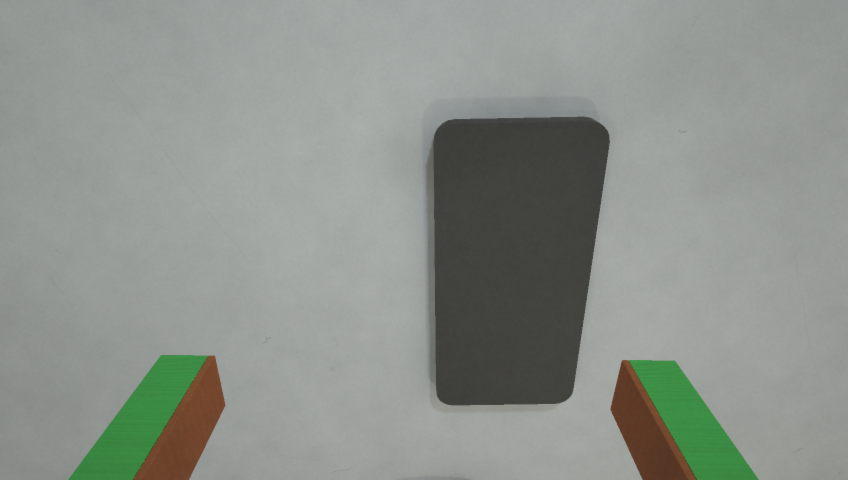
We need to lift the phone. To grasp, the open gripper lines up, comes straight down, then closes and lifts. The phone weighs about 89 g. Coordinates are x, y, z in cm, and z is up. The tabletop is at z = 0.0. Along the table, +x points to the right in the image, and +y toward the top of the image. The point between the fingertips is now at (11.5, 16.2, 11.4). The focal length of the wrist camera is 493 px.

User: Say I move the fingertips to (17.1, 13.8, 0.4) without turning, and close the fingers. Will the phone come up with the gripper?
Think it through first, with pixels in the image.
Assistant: Open fingertips: (426, 263) and (642, 266)
Their height above the table: 0.4 cm
Way in: clear.
The fingers overlap it by 0.5 cm from their tips.
Width at the pads: 7.5 cm
Once gripped, the pads press on it head-on.
Weight: about 89 g
Center of mass: (510, 278), 0.8 cm horizontally from the middle of where it's gripped
The pads can hold that.
Answer: Yes.

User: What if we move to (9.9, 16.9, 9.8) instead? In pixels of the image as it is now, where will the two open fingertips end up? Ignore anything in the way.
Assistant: (185, 325) and (547, 329)

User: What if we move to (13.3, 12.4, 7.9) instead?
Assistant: (325, 396) and (615, 399)
